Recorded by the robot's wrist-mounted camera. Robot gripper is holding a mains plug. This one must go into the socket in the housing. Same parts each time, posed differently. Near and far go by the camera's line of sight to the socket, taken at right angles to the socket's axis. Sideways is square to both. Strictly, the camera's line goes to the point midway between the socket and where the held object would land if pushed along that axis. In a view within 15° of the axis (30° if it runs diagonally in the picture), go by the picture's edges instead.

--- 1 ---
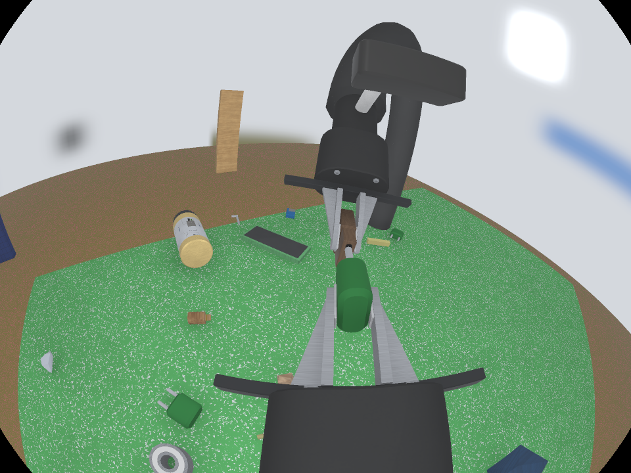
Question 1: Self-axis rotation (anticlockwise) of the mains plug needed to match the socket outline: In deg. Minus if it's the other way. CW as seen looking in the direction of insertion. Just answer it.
-12.2
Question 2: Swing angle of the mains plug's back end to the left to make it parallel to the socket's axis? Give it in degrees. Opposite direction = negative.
1.9
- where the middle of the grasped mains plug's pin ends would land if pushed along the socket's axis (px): [345, 232]

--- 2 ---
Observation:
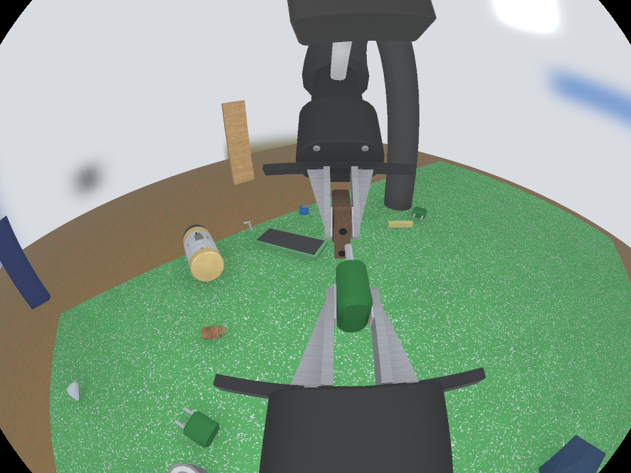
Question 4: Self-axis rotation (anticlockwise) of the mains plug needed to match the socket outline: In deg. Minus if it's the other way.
0.0
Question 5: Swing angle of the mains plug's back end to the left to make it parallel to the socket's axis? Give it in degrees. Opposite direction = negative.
2.1
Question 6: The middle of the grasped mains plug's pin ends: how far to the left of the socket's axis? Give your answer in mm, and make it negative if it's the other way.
-2.4
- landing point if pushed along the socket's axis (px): [346, 244]

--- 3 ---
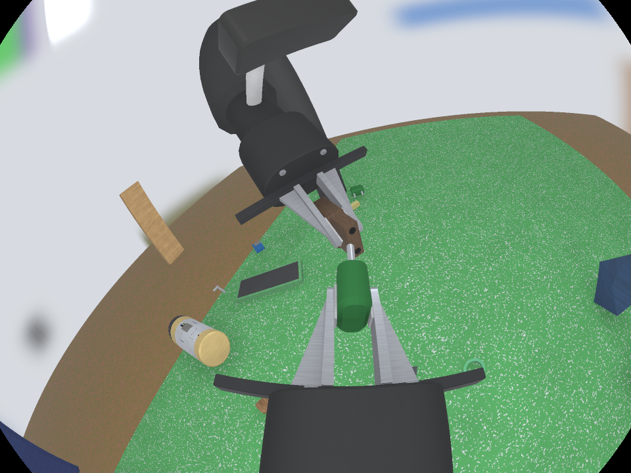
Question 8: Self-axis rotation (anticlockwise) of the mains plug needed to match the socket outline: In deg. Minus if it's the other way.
15.7
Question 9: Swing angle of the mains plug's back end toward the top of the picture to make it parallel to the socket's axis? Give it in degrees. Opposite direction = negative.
27.8
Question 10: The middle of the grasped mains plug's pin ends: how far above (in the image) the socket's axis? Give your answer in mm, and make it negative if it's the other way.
-10.5
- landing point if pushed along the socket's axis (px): [339, 248]

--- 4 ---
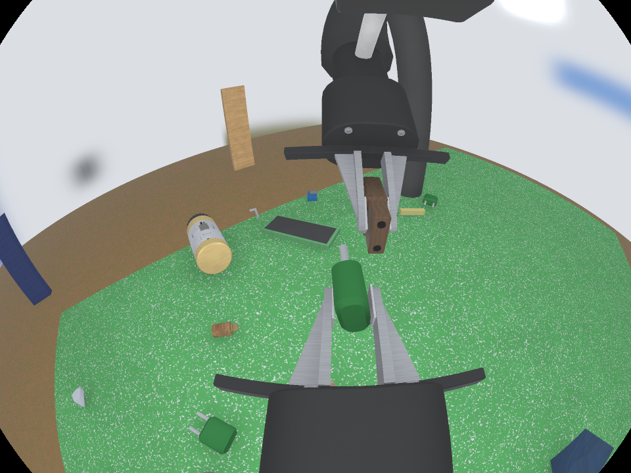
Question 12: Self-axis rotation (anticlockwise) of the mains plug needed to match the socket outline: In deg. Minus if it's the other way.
-11.8
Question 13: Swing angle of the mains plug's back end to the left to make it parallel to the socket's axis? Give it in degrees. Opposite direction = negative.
4.2
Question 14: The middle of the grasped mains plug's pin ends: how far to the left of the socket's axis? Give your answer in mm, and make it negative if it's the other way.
21.8
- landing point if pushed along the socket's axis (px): [345, 253]

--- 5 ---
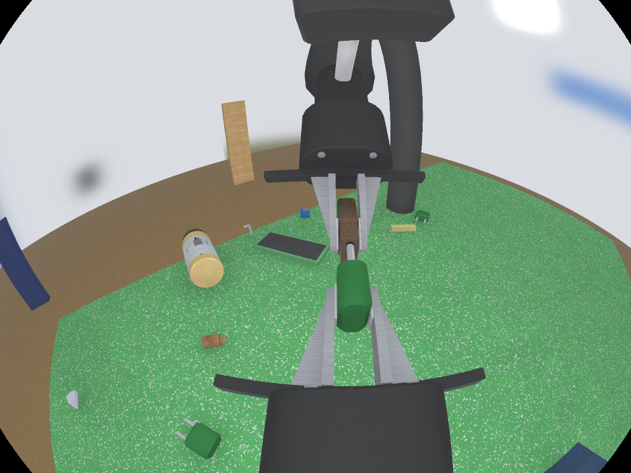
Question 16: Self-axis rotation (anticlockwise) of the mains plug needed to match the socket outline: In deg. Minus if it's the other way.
0.0
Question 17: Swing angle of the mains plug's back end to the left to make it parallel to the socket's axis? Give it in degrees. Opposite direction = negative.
0.0
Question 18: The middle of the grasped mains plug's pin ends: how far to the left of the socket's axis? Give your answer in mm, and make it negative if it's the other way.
0.0
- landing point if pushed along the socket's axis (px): [349, 256]
